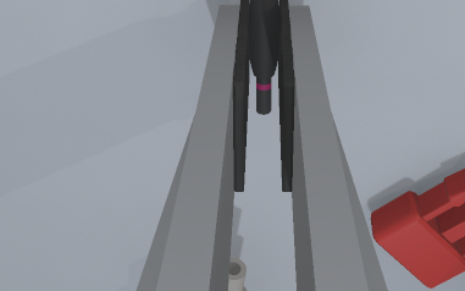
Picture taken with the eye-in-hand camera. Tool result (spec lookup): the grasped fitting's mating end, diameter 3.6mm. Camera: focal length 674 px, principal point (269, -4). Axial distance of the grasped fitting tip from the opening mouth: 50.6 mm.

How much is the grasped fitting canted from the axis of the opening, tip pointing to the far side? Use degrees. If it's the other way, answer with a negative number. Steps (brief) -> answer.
If it were straight, the grasped fitting would be seen about 52° from end-on
It's seen about 59° from end-on
Its back end leans 59 - 52 = 7° to the far side, so its tip points to the near side
=> -7
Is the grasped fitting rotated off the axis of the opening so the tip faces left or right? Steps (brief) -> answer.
Tip at (263, 110)
20 mm back along its center line: (264, 33)
If it were straight, that would be at (277, 40)
The difference has a component of 13.9 px left
At about 4.46 px/mm, that's 13.9 / 4.46 = 3.1 mm
Its back end leans asin(3.1 / 20) = 9° that way, so its tip points right
=> Right
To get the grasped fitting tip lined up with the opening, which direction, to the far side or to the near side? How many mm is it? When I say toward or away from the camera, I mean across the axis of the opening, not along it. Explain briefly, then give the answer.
Tip at (263, 110), opening at (233, 268)
Gap along the axis ≈ 50.6 mm
Pushed straight in, it lands at (235, 257)
Its miss has a component of 11.5 px to the far side
Scale that way ≈ 3.05 px/mm
Offset = 11.5 / 3.05 = 3.8 mm
=> Near side, 3.8 mm
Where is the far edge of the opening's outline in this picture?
(234, 262)
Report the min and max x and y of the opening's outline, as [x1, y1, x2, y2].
[225, 262, 241, 275]
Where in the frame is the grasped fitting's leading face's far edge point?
(264, 106)
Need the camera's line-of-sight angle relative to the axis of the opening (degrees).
40°
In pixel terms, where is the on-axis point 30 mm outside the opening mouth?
(249, 186)
